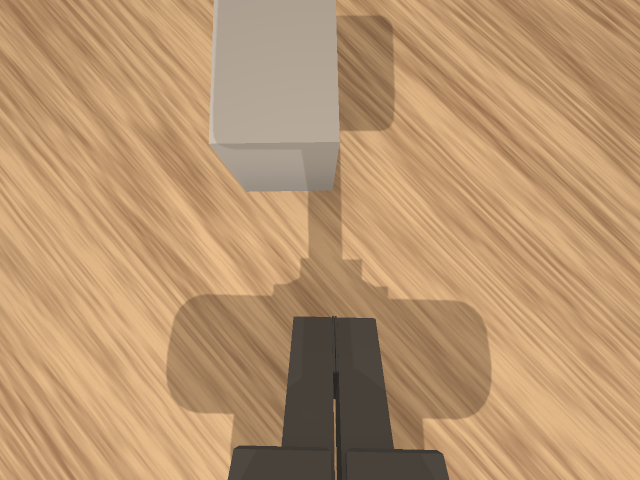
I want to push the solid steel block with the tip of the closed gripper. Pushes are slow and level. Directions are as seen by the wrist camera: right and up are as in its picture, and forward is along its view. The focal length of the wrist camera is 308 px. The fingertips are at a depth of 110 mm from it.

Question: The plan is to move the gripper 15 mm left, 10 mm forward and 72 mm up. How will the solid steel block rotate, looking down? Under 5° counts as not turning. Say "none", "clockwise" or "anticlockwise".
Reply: none

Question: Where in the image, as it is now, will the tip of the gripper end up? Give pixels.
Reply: [292, 140]

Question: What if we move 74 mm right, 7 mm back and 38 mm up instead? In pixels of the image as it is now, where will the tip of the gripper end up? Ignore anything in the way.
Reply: [554, 225]

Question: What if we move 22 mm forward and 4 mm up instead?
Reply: [330, 306]
